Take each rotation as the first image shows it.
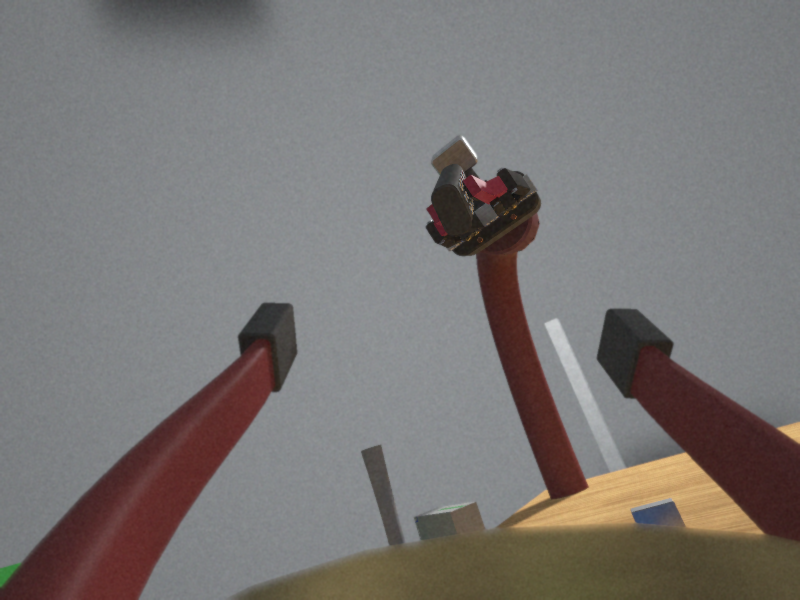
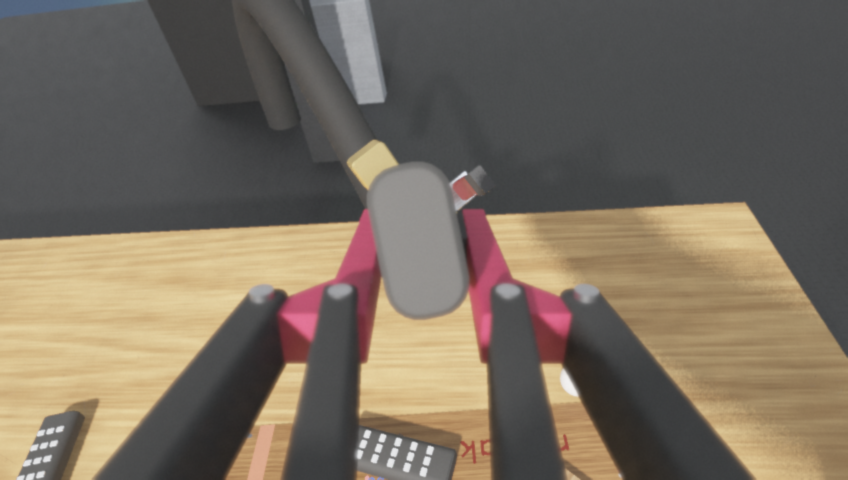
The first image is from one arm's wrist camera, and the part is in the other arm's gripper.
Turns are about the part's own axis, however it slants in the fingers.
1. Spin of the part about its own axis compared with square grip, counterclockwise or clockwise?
clockwise
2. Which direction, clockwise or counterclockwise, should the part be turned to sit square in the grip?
counterclockwise
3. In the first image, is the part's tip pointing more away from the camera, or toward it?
toward
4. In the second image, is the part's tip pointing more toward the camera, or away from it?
away
